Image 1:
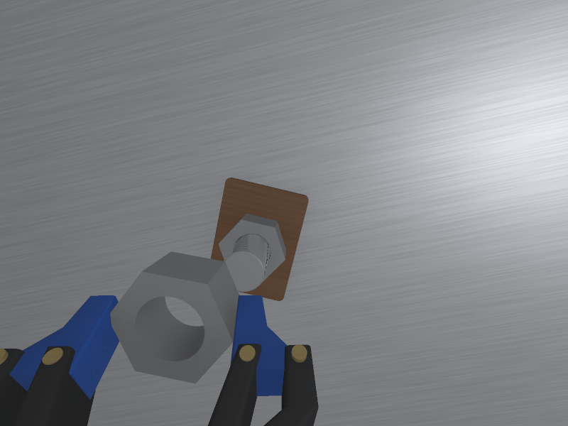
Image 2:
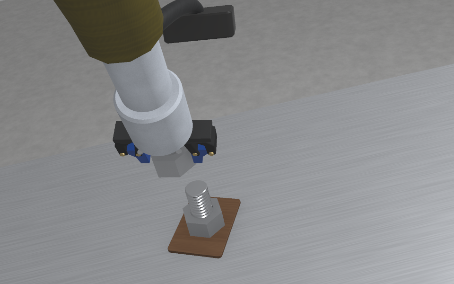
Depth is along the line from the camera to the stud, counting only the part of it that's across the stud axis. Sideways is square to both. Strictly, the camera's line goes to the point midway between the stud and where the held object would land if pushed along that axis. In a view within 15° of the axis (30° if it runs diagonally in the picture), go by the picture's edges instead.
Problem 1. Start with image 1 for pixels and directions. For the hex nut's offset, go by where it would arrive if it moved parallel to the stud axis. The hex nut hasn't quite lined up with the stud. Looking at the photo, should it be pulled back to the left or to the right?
It should be pulled back to the right.
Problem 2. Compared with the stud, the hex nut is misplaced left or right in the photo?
Left
